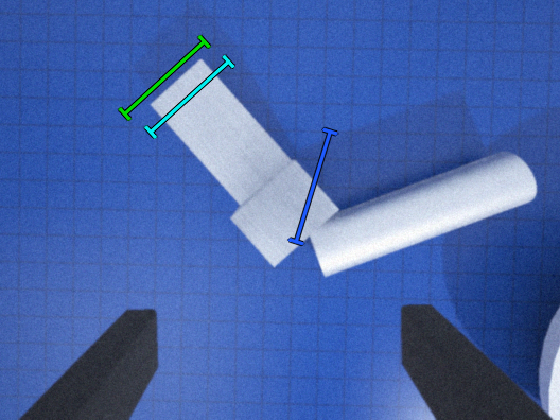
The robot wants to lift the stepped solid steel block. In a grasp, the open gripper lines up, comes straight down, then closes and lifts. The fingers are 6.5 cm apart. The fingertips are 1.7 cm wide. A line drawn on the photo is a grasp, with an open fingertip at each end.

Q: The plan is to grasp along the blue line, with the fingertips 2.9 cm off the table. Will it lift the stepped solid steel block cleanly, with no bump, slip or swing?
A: No
